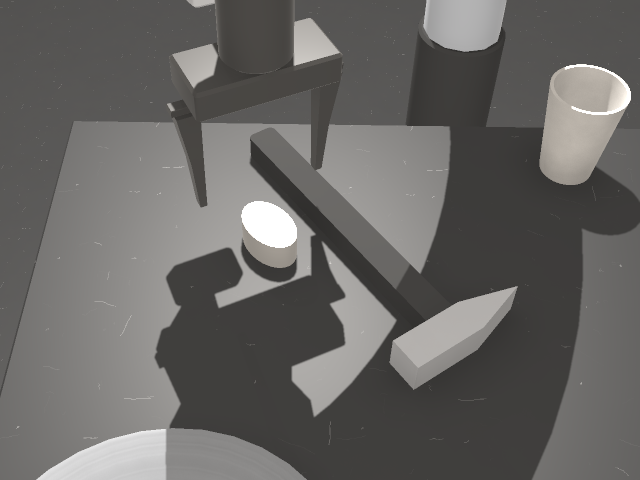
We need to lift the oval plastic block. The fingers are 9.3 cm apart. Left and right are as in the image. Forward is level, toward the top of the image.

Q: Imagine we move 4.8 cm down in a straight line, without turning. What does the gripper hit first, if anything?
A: The hammer
